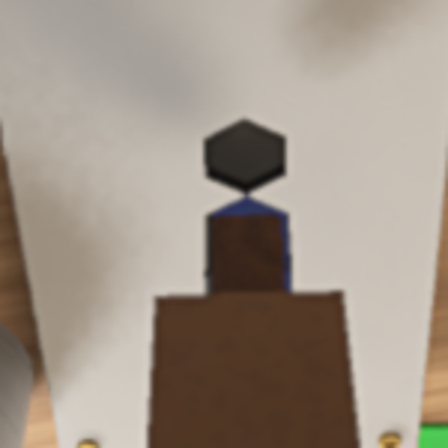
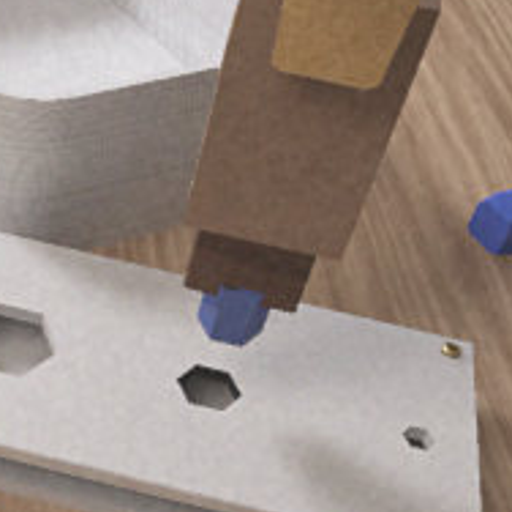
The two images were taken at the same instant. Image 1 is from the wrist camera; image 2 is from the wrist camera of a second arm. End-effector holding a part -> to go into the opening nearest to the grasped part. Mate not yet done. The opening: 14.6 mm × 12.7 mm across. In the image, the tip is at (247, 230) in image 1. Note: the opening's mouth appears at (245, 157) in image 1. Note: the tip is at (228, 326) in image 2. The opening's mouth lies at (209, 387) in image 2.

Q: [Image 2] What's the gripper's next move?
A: It's lined up and straight, so guide it straight in.

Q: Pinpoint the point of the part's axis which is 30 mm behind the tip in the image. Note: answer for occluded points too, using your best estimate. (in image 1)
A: (251, 386)

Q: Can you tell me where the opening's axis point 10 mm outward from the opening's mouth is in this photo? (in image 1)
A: (246, 198)

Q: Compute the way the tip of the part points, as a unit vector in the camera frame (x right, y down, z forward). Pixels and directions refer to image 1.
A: [-0.01, -0.67, 0.74]

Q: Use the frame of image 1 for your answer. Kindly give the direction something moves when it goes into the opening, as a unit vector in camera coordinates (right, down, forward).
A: [-0.01, -0.67, 0.74]

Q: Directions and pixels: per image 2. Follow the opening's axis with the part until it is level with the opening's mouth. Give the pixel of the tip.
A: (209, 387)

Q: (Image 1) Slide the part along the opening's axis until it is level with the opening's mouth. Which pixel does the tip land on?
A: (245, 157)
